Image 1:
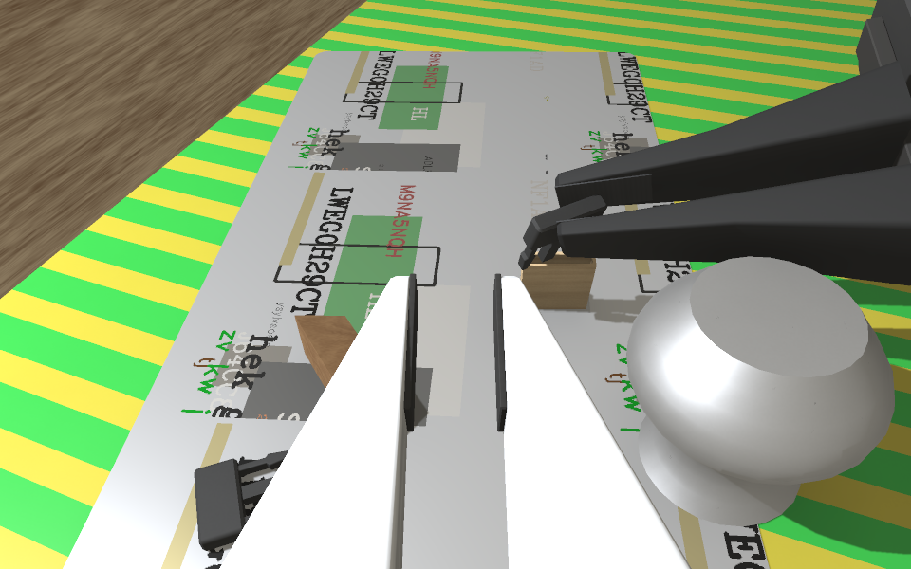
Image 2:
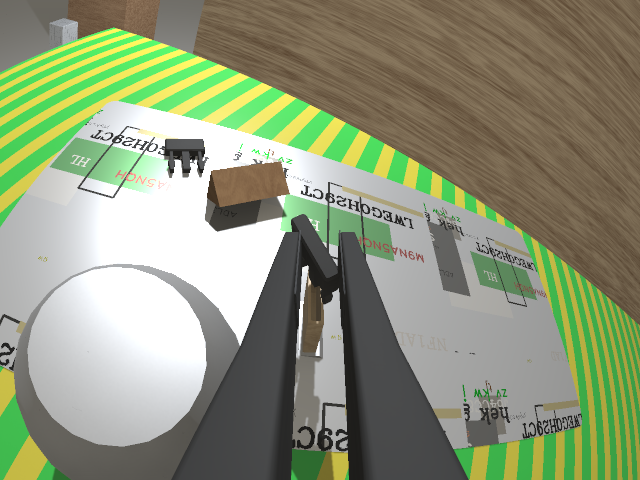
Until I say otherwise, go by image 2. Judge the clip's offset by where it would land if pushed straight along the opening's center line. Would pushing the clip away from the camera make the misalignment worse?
Yes
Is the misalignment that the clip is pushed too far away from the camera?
Yes
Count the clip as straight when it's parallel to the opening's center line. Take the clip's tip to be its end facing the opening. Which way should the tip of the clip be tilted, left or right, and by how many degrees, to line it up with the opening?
Left, 5 degrees
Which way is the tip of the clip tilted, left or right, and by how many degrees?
Right, 5 degrees
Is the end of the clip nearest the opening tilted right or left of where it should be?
right
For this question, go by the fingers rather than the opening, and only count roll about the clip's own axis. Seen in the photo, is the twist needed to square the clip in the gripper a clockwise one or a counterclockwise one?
It's a clockwise twist.
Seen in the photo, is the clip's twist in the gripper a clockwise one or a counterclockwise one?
It's a counterclockwise twist.
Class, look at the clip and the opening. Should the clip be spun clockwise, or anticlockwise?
clockwise
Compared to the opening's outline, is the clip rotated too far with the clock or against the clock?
against
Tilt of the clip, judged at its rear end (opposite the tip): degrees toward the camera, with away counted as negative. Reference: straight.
12°
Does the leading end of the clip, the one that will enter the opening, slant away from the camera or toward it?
away
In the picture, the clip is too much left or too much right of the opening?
Too much left
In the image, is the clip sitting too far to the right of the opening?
No
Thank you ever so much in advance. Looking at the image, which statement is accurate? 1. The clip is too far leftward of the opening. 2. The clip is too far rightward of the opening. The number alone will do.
1
